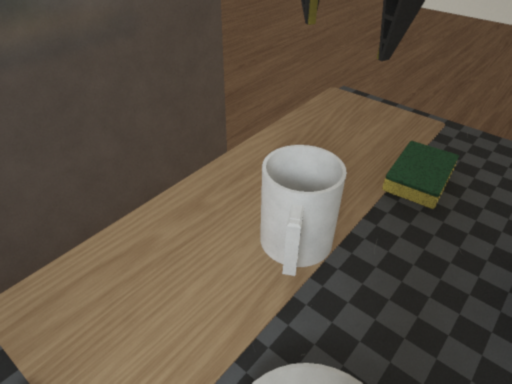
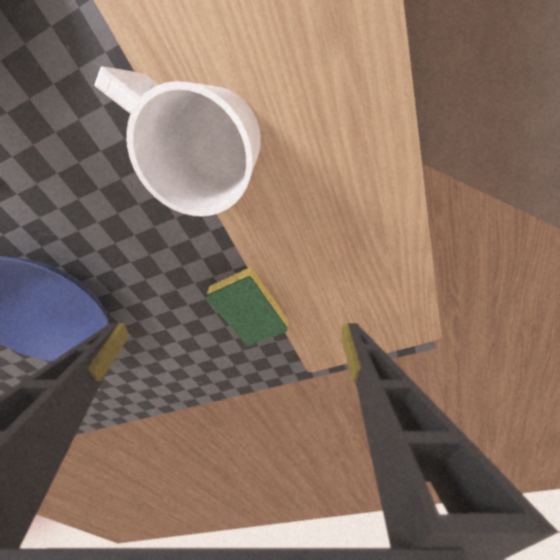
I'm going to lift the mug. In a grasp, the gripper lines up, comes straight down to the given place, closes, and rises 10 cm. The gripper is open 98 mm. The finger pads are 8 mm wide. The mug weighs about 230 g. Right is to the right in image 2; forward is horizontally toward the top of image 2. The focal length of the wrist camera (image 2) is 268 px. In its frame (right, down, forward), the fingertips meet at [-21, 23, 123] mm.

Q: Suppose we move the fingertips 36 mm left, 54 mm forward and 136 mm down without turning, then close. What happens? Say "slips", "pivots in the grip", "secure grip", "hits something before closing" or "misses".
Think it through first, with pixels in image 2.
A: Open fingertips: [141, 150] and [269, 150]
Their height above the table: 61 mm
Way in: clear.
The fingers overlap it by 36 mm from their tips.
Width at the pads: 78 mm
Once gripped, the pads press on it head-on.
Weight: about 230 g
Center of mass: [202, 139], 6 mm horizontally from the middle of where it's gripped
The pads can hold that.
Answer: secure grip

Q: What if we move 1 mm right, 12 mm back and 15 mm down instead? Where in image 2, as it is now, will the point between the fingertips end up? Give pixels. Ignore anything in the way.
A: [243, 324]

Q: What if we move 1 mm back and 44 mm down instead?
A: [244, 277]

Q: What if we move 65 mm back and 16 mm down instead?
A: [247, 384]

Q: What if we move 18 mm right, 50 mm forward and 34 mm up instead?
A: [269, 282]
